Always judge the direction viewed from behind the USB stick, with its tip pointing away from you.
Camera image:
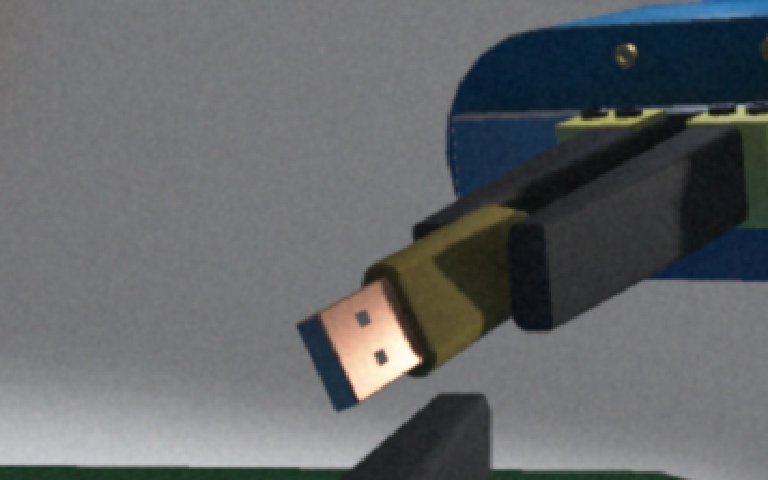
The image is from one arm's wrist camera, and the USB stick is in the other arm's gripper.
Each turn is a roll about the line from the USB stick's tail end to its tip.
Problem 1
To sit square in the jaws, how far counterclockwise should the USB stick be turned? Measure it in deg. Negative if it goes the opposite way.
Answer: 22.8
